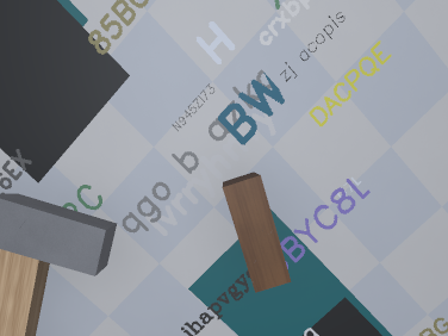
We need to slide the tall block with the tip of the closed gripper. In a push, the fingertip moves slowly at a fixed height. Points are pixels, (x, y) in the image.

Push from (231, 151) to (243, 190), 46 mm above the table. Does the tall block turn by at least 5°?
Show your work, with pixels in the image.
In the image, it goes mostly down.
The center of mass is at (254, 227). Projected to the push's height, it's at (255, 231).
The push's line passes through the center of mass.
Pushing down, through the center of mass, slides it with almost no turn.
Answer: No
